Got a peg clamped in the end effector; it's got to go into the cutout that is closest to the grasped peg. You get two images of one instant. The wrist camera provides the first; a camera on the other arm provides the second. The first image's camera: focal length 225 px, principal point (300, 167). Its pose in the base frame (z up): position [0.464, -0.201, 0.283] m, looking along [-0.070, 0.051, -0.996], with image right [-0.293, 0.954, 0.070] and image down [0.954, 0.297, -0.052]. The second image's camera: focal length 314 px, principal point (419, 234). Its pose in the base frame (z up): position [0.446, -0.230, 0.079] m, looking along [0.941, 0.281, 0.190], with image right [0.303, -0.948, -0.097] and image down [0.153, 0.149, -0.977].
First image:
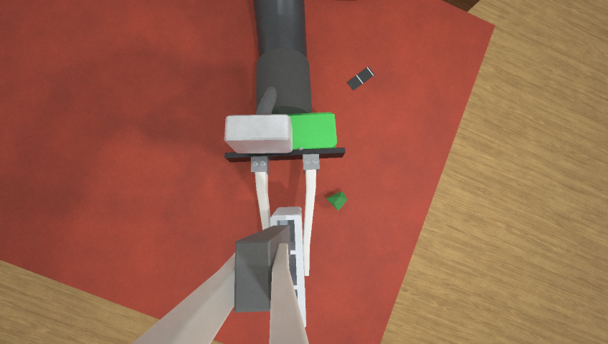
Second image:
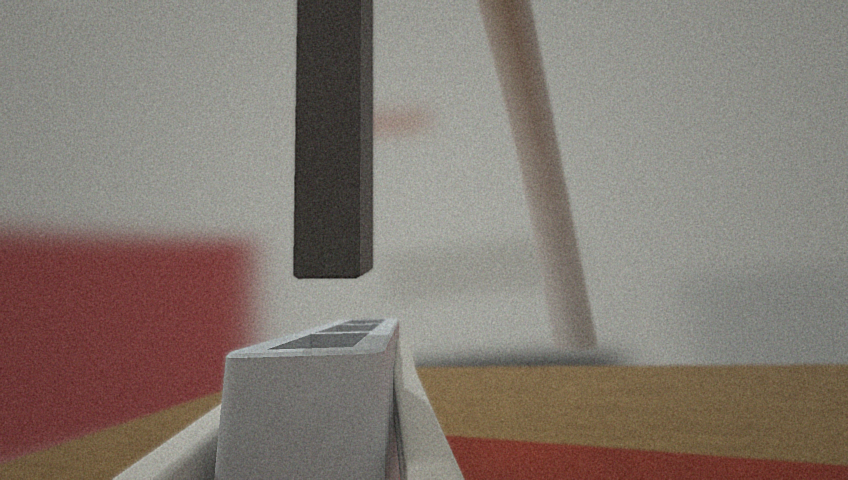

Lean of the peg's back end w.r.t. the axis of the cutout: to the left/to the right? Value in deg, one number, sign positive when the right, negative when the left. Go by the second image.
-1
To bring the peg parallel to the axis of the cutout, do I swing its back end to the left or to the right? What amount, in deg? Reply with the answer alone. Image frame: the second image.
1 degree right
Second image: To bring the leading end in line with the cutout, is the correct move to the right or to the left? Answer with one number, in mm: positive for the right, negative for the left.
-2.3
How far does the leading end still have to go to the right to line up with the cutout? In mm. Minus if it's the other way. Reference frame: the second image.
-2.3
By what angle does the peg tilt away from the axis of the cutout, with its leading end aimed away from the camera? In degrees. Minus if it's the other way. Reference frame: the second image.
+9
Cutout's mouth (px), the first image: (286, 235)
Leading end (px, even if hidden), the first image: (282, 240)
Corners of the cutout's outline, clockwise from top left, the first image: (276, 220), (294, 219), (295, 250), (277, 251)
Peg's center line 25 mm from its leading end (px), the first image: (278, 244)
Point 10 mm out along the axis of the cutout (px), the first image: (285, 238)
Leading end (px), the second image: (339, 274)
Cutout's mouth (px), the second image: (327, 339)
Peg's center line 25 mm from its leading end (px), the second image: (340, 175)
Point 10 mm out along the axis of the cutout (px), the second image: (329, 296)
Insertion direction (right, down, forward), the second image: [0.02, 0.98, -0.20]
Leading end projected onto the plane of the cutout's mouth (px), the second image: (337, 339)
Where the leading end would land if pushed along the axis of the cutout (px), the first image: (283, 235)
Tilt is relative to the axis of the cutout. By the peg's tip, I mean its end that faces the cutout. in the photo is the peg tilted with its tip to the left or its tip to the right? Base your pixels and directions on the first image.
right
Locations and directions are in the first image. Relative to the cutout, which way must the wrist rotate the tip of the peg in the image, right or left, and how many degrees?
Left, 4 degrees
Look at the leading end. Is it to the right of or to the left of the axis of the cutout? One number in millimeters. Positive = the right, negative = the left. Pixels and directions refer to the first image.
-2.2
